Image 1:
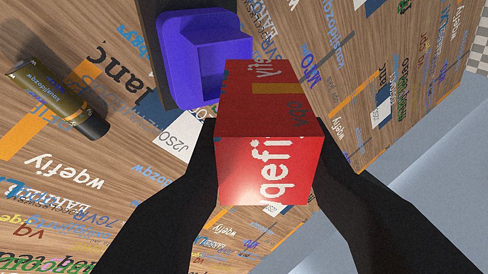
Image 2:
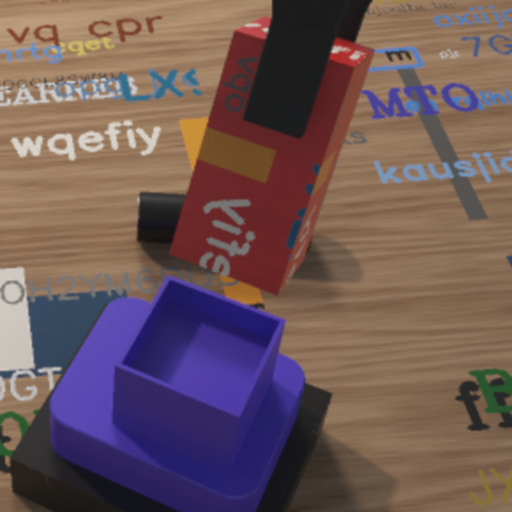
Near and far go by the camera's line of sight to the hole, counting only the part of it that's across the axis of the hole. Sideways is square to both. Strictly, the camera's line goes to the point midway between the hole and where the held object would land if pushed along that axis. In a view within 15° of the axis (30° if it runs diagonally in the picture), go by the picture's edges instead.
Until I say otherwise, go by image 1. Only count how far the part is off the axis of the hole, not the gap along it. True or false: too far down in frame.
False
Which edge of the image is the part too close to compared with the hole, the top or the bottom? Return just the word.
top
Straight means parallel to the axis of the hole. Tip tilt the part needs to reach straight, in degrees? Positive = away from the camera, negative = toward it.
-21°
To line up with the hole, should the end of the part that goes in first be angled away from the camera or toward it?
toward
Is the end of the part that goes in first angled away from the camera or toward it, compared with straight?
away
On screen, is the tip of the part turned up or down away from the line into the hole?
up
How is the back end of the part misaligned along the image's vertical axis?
Tilted down
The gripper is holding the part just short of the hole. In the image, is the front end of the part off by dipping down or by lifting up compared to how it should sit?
up
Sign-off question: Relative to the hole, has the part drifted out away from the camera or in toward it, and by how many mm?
In toward the camera, 5.5 mm
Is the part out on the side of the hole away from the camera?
No
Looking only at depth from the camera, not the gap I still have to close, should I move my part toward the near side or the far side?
Toward the far side.
